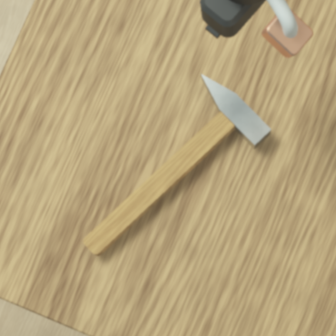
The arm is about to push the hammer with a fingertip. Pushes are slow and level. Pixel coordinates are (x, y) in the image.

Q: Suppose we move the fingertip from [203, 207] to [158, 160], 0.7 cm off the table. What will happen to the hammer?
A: It slides, and turns clockwise by about 25° (seen from above).
